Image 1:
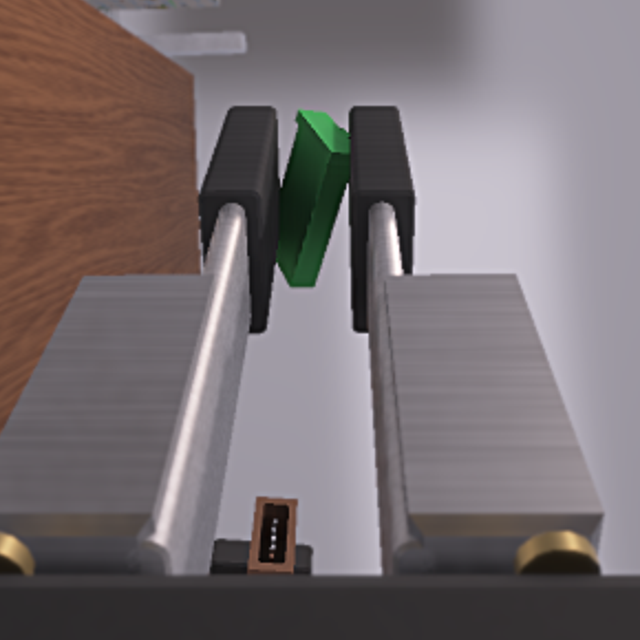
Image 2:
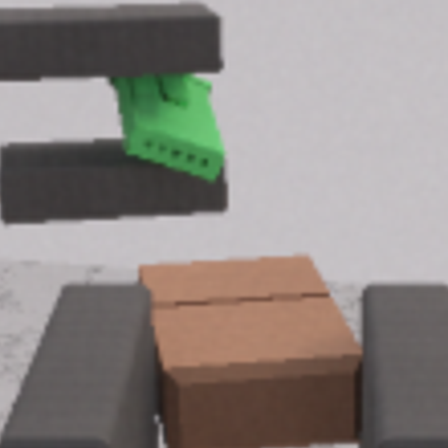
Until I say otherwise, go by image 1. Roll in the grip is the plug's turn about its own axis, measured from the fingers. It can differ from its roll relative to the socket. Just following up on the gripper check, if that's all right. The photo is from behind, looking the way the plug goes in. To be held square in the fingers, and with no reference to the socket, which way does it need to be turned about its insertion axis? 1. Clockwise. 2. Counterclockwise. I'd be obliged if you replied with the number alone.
1
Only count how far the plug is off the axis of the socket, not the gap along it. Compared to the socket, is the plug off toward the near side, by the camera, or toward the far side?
Toward the far side, 1.1 mm.
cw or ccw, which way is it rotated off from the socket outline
ccw
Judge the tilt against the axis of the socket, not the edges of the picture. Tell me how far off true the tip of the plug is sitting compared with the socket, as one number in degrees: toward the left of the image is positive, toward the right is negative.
11°
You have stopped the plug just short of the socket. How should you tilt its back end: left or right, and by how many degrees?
Left, 11°
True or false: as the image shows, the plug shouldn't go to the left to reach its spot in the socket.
True
